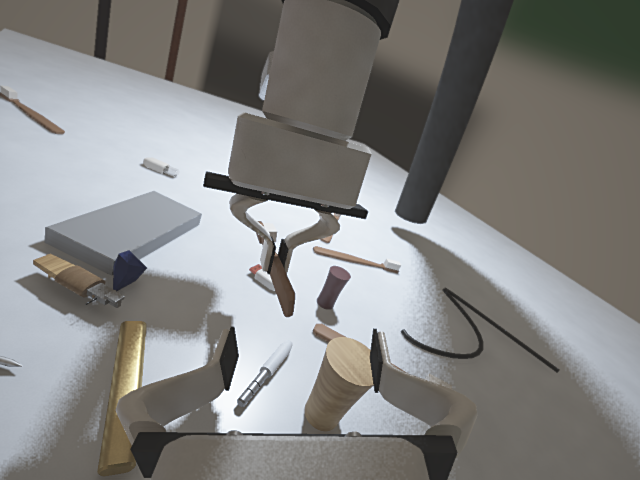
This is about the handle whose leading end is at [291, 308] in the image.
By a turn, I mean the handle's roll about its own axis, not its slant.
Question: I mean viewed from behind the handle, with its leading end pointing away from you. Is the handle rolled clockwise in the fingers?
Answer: yes

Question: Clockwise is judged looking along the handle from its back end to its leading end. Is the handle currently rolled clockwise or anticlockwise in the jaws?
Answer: clockwise

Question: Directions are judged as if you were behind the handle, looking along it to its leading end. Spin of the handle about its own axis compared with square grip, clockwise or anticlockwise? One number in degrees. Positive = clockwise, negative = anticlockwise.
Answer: 6.7

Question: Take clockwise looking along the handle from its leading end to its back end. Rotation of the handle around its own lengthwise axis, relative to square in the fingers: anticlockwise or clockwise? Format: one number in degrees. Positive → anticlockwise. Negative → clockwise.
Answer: 6.7

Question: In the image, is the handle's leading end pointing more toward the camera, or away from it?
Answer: toward
